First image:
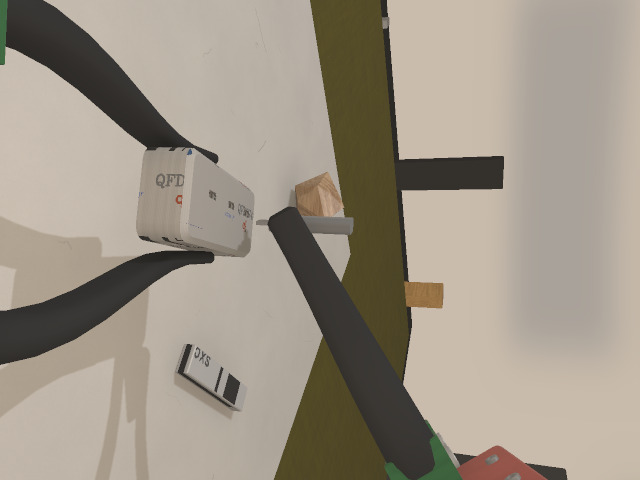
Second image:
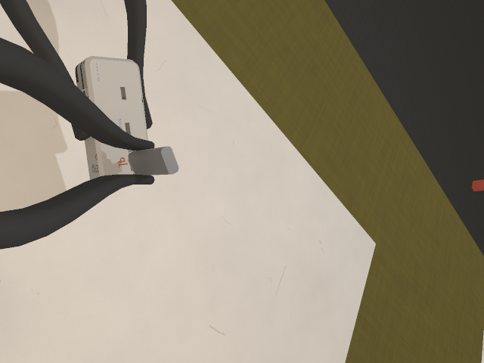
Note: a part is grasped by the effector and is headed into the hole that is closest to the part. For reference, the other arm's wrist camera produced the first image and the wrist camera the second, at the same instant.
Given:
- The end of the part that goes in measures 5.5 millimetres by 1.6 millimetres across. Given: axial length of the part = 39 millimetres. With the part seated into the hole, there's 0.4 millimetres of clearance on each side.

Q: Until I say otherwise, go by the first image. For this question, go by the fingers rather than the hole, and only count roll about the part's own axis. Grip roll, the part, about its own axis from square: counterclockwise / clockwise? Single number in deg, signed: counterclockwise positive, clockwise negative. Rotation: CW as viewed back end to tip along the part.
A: 24
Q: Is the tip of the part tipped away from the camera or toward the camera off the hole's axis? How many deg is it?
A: 0 degrees
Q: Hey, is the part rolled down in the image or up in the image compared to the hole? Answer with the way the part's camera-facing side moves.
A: down
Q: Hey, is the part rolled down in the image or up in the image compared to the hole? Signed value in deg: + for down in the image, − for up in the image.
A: 16
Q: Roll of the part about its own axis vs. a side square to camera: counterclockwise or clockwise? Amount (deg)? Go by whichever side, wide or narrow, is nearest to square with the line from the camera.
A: Unclear from this view: probably between 5 degrees clockwise and 31 degrees counterclockwise. A closer look or another angle would help.
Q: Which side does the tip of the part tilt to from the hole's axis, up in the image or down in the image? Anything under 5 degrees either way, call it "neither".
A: neither
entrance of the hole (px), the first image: [246, 213]
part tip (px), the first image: [257, 222]
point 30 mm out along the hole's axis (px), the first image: [318, 216]
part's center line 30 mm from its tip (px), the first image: [330, 225]
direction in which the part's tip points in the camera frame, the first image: [-0.98, -0.05, 0.17]
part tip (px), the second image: [130, 164]
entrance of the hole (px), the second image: [132, 163]
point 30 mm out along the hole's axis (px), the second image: [160, 161]
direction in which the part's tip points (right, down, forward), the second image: [-0.67, 0.01, 0.74]
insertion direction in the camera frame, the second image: [-0.67, 0.01, 0.74]
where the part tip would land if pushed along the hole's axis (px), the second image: [126, 164]
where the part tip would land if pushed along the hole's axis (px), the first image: [246, 221]
